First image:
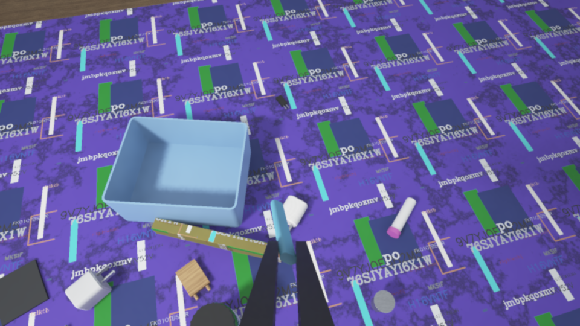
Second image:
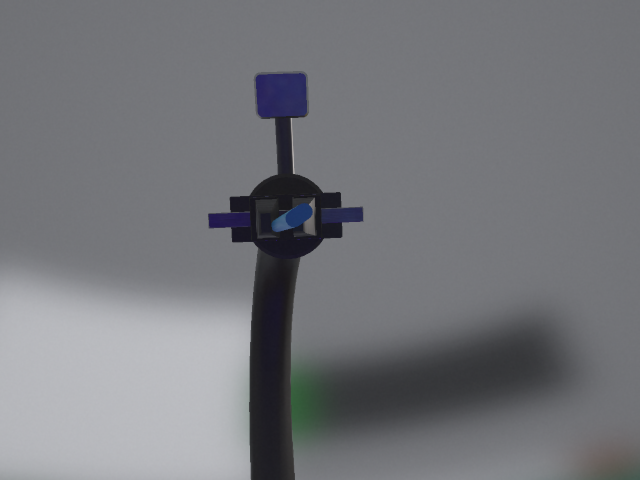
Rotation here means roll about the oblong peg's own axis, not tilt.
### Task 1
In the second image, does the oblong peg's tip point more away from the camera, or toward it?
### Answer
Toward
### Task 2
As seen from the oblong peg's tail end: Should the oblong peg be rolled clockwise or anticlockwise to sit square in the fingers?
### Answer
Anticlockwise
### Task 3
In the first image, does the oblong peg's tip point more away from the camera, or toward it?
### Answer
Away
